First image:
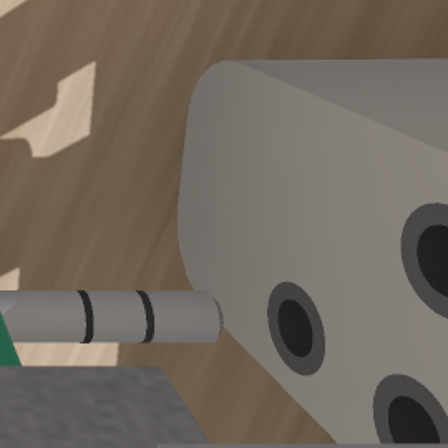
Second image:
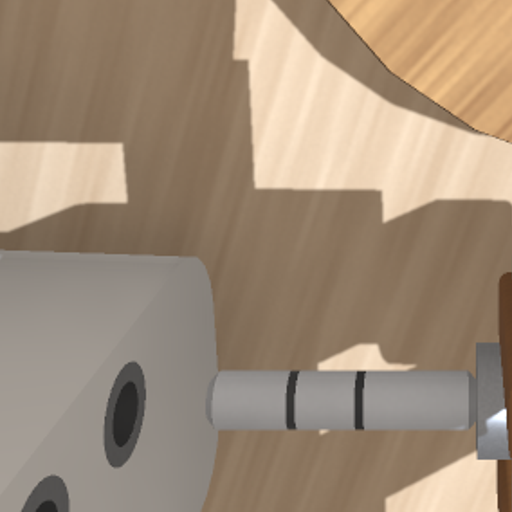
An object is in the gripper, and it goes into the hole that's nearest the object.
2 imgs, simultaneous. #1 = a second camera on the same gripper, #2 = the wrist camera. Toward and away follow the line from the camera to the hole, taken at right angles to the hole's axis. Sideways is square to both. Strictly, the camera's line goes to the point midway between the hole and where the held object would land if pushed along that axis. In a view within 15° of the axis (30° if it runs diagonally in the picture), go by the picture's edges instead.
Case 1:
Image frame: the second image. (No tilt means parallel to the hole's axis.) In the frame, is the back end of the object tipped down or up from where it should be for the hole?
up
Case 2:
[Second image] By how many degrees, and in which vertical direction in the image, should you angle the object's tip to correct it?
2° up
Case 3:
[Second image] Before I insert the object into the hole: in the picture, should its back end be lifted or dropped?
Dropped
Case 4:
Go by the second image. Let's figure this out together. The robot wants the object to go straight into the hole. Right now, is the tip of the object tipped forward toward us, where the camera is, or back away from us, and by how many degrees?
Forward toward us, 3 degrees.
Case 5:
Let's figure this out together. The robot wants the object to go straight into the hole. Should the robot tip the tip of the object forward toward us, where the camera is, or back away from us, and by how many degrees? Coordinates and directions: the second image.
Back away from us, 3 degrees.
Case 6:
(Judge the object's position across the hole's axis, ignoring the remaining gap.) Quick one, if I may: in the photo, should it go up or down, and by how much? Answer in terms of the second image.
Down, 1.8 mm
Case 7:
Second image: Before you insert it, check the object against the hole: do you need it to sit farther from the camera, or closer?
Closer
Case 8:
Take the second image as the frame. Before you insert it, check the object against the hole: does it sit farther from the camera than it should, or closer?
Farther
